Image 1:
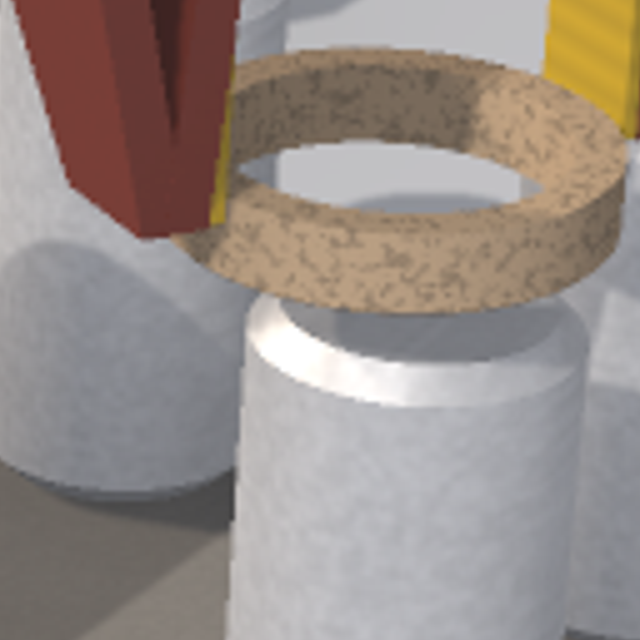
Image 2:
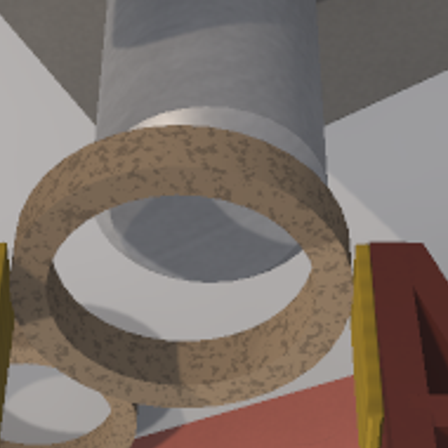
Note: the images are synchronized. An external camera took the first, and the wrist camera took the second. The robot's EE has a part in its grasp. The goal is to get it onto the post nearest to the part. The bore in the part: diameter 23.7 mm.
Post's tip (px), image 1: [420, 302]
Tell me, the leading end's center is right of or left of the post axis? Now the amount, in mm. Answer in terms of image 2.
Left, 2 mm
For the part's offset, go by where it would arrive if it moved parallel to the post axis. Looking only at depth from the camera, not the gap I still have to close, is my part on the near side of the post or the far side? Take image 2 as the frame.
It's on the near side.
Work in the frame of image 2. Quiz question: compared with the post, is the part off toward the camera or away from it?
Toward it
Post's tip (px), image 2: [209, 212]
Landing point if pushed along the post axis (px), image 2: [184, 204]
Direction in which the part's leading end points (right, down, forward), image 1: [-0.09, 0.95, 0.29]
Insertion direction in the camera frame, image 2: [0.00, -0.66, 0.75]
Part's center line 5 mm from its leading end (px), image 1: [393, 145]
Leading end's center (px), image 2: [183, 250]
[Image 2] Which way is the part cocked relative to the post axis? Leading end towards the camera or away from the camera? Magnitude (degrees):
0°
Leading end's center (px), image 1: [388, 215]
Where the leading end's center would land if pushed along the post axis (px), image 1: [381, 302]
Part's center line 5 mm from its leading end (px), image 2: [181, 290]
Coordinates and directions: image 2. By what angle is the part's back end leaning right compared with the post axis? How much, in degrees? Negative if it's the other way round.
0
